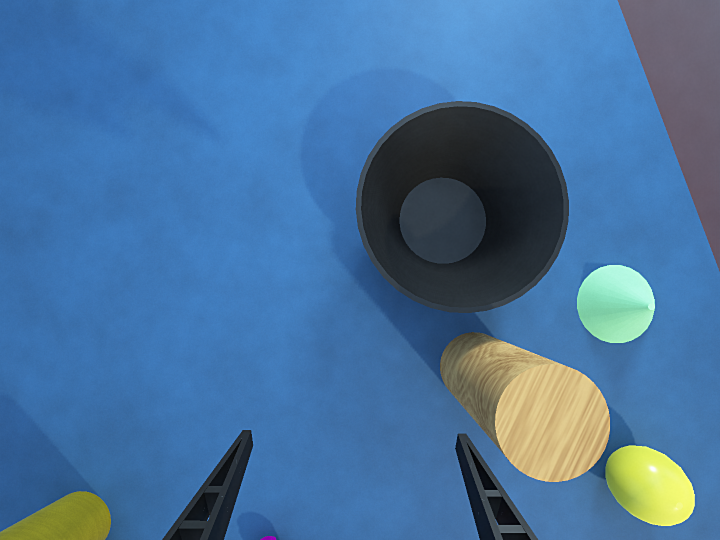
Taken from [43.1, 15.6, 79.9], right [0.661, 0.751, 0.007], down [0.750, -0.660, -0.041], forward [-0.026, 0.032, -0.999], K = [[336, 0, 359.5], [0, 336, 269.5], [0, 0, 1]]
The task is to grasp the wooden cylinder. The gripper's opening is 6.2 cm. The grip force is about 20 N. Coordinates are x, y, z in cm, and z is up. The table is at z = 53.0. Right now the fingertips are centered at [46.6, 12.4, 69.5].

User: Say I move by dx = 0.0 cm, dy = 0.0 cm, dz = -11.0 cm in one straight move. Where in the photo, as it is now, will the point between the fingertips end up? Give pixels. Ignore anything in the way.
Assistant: [356, 358]

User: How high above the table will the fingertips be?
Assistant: 5.5 cm

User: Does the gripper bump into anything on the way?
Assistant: No.

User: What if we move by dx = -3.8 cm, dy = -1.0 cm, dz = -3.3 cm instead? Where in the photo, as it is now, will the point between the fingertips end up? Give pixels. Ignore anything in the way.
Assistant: [274, 347]

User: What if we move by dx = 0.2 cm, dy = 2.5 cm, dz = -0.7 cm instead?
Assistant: [414, 382]

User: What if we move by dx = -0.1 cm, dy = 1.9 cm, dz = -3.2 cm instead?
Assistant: [389, 368]

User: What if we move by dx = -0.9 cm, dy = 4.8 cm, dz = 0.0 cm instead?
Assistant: [451, 312]
